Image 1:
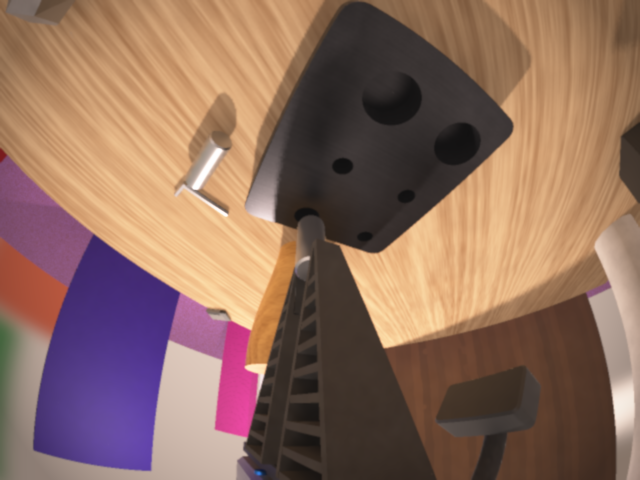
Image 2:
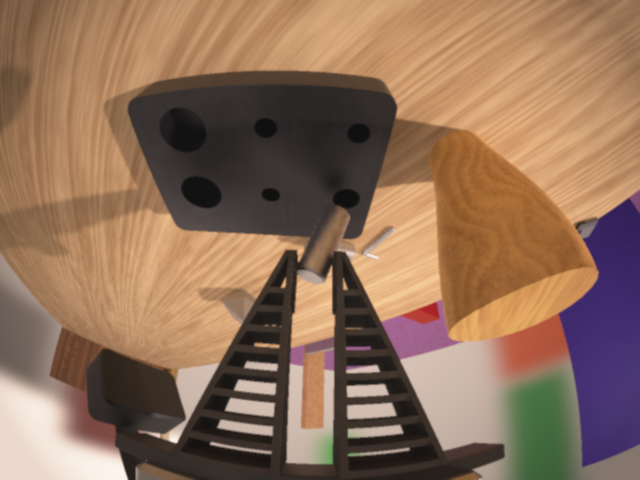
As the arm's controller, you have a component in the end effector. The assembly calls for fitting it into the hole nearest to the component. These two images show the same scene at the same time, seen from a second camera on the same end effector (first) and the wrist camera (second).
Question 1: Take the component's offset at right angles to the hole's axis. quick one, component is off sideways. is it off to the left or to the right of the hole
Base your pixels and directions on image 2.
to the left
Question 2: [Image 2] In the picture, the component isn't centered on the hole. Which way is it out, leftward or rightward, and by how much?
Leftward, 5 mm
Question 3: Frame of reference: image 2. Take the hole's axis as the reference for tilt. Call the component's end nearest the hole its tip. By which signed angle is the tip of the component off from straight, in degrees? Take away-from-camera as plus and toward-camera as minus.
-3.3°
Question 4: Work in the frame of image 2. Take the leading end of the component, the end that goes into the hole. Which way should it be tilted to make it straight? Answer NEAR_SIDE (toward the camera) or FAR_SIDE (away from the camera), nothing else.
FAR_SIDE
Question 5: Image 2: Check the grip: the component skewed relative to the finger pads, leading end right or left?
right
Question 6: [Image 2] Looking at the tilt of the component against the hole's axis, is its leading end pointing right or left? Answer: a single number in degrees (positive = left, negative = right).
-20.0
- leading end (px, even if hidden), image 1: x=311, y=226
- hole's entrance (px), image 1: x=306, y=216
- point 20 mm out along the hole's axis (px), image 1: x=304, y=246
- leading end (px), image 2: x=337, y=213
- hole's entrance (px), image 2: x=346, y=199
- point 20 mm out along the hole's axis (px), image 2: x=348, y=229
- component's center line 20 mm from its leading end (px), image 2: x=322, y=247
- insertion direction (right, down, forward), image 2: [0.02, -0.80, 0.60]
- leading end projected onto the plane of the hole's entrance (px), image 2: x=336, y=197
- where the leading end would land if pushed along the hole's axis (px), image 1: x=311, y=210
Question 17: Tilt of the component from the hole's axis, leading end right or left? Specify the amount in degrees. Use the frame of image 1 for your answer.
1.5 degrees left
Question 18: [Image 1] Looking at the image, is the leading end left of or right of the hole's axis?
right
